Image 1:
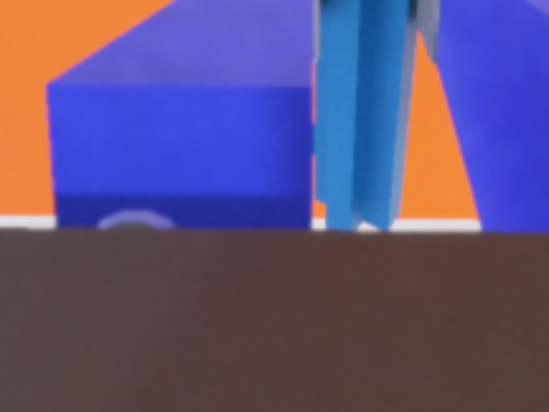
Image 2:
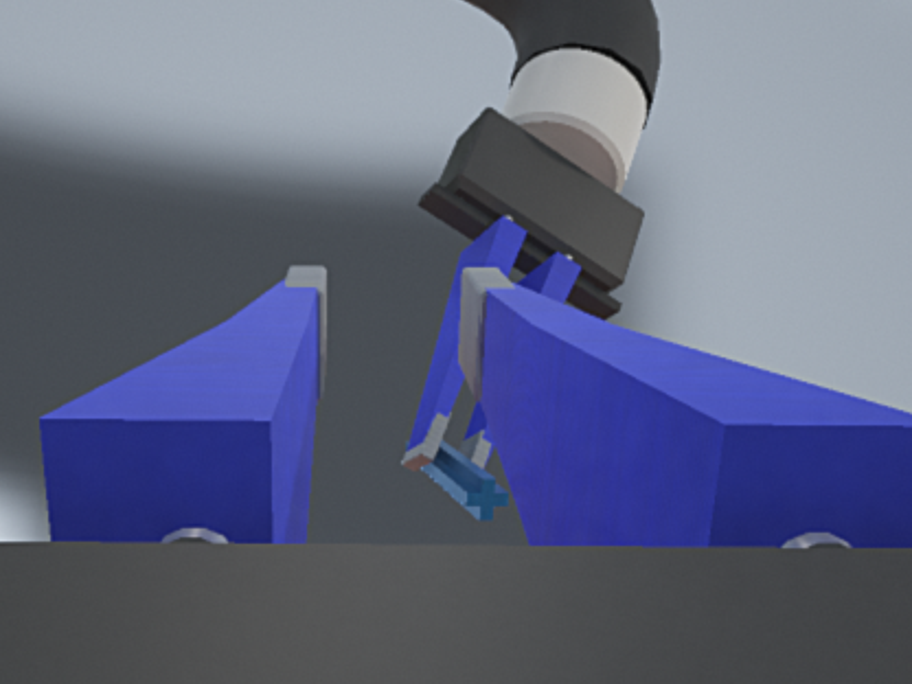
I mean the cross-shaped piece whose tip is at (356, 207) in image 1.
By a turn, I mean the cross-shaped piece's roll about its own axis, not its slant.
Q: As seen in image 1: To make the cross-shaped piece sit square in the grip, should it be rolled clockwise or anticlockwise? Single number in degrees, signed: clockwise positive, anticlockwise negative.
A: -29
